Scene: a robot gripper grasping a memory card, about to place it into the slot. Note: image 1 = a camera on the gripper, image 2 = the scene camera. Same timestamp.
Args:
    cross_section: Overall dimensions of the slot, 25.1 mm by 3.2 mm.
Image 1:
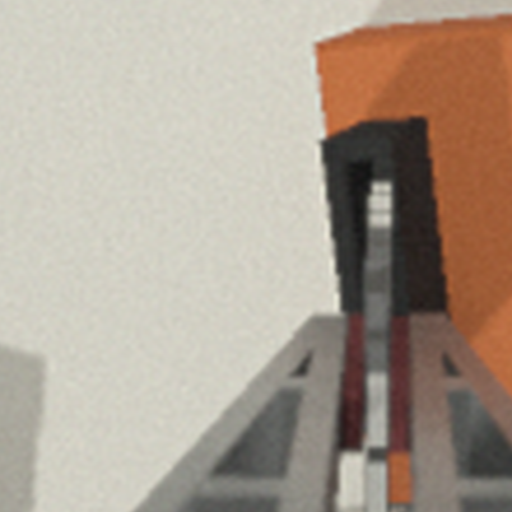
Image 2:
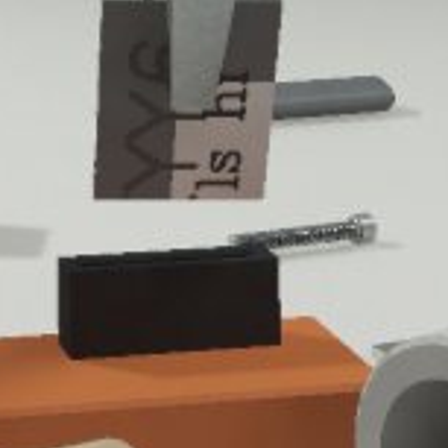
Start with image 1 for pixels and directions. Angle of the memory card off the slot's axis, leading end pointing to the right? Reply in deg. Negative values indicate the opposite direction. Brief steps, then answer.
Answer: Leading end at (380, 290)
30 mm back along its center line: (377, 384)
If it were straight, that would be at (263, 384)
The difference has a component of 106.9 px to the right
At about 10.23 px/mm, that's 106.9 / 10.23 = 10.4 mm
Its rear end leans asin(10.4 / 30) = 20° that way, so its leading end points to the left
=> -20

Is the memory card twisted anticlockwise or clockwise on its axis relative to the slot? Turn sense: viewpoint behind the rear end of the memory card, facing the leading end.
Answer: Clockwise

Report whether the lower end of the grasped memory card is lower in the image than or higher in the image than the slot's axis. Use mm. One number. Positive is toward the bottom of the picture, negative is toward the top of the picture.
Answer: -0.8
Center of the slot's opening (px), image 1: (370, 268)
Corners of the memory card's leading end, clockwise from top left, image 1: (372, 182), (391, 183), (389, 396), (370, 396)
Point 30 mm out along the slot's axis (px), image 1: (259, 350)
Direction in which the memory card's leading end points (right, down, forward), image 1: [-0.01, -0.13, 0.99]
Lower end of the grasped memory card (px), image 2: (177, 197)
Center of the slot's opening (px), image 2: (167, 257)
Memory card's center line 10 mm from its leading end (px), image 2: (182, 136)
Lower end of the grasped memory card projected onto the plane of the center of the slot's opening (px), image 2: (178, 266)
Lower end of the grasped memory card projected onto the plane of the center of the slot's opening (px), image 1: (412, 265)
